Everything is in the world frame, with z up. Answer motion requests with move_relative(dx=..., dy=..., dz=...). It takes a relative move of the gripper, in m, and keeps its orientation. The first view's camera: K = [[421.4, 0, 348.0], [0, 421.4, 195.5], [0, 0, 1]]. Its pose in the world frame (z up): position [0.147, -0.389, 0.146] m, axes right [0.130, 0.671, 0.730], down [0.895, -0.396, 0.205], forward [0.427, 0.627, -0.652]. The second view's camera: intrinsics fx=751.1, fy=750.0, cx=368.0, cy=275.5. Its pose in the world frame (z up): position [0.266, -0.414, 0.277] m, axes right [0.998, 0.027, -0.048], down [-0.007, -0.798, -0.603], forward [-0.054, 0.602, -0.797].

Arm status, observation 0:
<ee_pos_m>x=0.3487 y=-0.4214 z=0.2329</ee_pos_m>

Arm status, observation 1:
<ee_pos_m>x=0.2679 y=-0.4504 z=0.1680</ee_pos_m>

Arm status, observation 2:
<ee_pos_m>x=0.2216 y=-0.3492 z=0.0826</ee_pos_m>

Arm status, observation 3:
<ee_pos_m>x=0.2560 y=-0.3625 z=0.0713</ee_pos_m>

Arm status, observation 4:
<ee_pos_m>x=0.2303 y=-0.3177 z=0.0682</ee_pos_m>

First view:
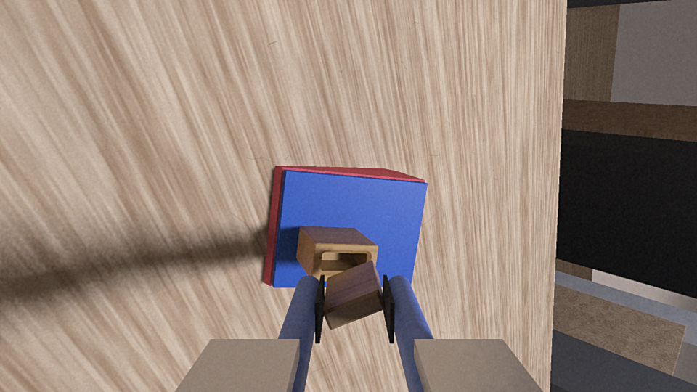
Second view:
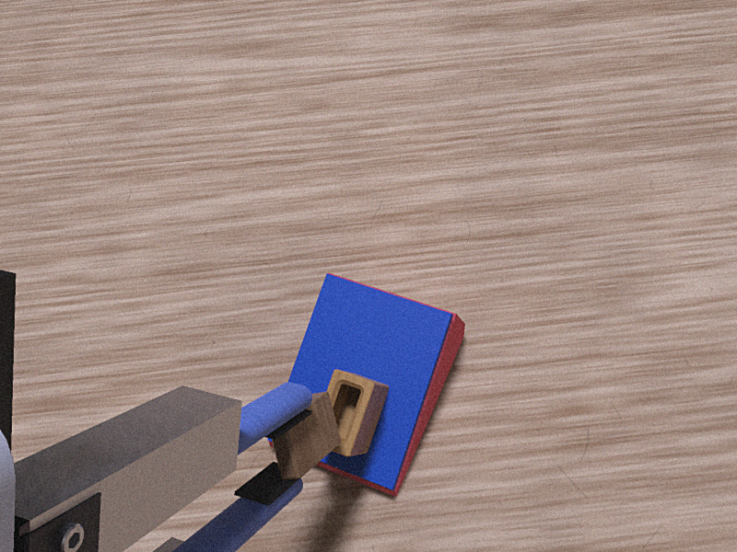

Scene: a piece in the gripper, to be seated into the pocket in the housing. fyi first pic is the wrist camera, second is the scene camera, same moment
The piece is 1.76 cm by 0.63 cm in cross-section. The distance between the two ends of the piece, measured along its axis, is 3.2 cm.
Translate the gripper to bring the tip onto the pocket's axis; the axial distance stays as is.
move_relative(dx=0.0009, dy=0.0015, dz=0.0009)
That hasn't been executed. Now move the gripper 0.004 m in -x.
move_relative(dx=-0.0040, dy=0.0000, dz=0.0000)
